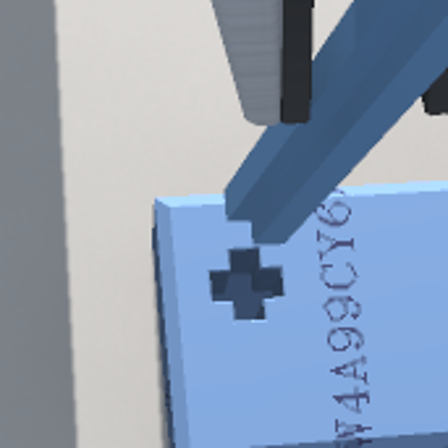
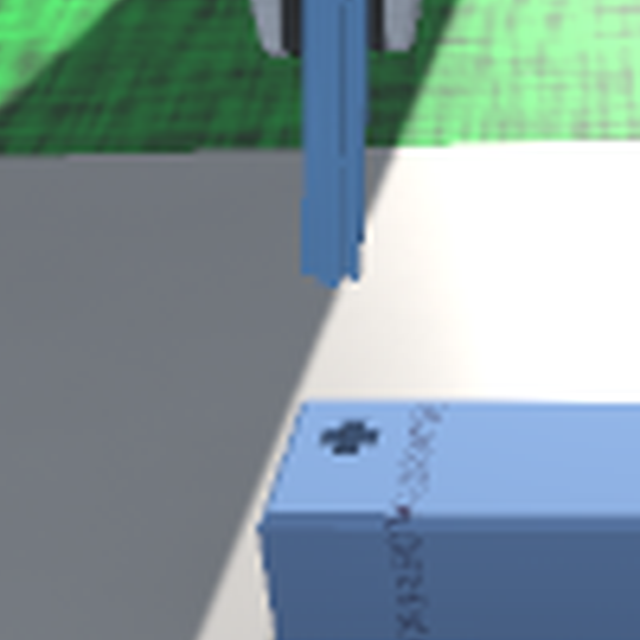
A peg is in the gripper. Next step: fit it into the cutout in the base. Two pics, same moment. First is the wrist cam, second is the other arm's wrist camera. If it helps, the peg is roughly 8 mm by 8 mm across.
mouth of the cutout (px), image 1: x=247, y=284
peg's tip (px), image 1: x=264, y=205
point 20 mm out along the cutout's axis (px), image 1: x=261, y=242
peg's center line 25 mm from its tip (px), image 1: x=328, y=125
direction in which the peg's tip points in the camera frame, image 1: [-0.24, 0.12, 0.96]
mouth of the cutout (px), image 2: x=349, y=436
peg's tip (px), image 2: x=332, y=271
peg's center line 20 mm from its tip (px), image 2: x=334, y=144
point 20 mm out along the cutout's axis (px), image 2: x=334, y=318
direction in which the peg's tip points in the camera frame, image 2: [-0.08, 0.83, 0.55]
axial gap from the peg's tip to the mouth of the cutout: 26.4 mm
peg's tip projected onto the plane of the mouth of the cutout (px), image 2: x=352, y=428
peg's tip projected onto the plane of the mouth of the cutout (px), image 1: x=245, y=266
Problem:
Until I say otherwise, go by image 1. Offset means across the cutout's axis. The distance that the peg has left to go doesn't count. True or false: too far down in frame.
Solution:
False
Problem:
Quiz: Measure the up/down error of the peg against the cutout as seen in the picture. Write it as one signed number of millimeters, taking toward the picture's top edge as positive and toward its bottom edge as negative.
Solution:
+2.2 mm
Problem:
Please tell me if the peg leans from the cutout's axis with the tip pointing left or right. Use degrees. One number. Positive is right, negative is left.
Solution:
-7
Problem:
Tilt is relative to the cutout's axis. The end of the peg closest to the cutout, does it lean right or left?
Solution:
It leans left.
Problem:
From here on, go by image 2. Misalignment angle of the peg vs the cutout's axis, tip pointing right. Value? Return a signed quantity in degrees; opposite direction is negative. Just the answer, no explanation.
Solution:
-7
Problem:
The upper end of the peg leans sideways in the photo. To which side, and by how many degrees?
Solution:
Right, 7°
